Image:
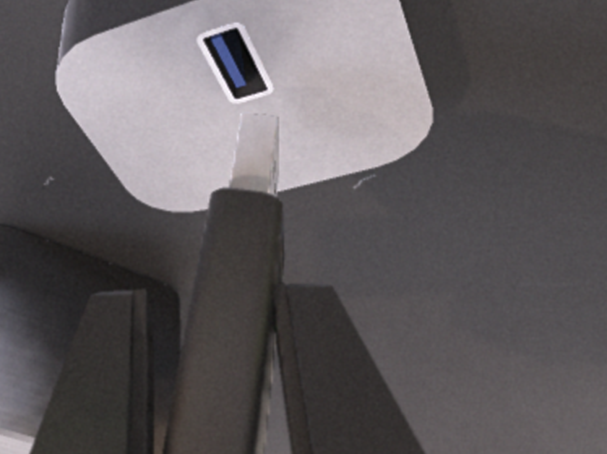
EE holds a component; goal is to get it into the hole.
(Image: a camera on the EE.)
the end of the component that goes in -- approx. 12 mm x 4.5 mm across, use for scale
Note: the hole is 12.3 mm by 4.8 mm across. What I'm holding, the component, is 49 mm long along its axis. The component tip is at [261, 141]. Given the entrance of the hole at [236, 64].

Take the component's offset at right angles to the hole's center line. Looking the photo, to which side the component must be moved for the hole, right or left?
Left
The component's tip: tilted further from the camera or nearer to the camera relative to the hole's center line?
nearer
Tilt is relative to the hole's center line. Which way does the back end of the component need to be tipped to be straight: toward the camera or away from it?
The back end needs to be tipped toward the camera.
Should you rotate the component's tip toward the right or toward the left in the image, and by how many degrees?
Toward the left, 14°
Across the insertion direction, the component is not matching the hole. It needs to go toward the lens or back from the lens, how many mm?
Toward the lens, 5.9 mm.
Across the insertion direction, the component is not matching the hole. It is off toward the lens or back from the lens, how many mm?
Back from the lens, 5.9 mm.
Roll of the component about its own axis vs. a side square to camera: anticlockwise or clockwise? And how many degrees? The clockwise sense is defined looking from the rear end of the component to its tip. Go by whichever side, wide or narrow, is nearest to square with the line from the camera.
anticlockwise, 6°
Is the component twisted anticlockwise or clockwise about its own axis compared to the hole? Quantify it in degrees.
clockwise, 17°
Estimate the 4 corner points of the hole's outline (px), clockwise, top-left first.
[201, 38], [237, 26], [268, 89], [234, 99]
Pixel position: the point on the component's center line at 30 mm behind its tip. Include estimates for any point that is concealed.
[226, 382]
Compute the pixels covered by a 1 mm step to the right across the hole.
7.7
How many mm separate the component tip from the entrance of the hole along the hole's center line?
8.5 mm
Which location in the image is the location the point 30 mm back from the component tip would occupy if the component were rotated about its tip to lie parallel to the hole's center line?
[297, 376]
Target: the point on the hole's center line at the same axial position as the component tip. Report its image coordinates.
[242, 111]
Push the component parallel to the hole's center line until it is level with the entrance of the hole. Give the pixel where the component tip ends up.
[253, 94]
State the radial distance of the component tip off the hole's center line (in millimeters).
6.2 mm
